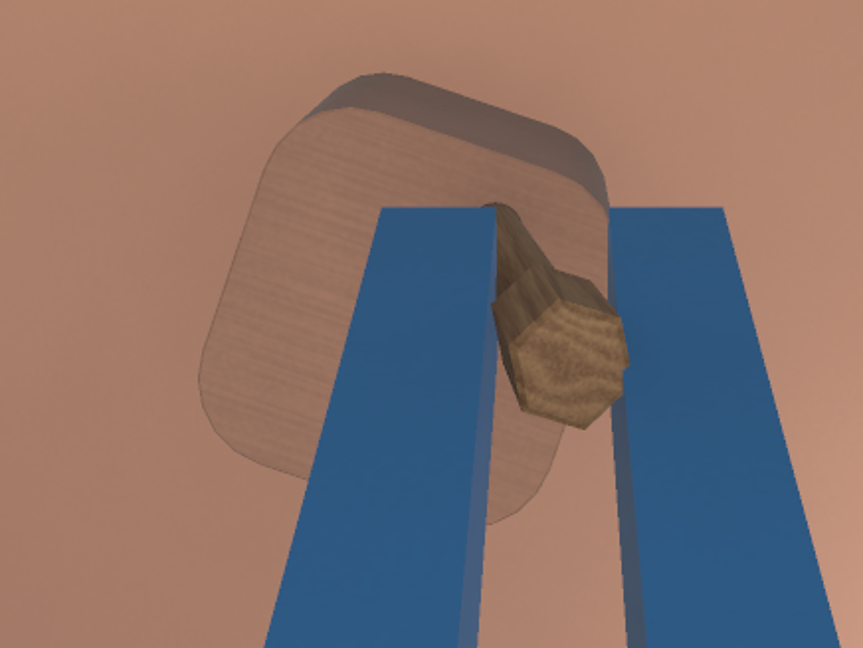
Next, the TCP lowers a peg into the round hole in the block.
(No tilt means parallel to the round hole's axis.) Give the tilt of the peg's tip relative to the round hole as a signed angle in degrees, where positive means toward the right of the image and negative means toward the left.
-8.2°

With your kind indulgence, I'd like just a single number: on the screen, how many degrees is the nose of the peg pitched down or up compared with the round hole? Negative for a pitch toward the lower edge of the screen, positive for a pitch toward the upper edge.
-4.1°

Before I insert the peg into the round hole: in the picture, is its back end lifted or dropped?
Lifted
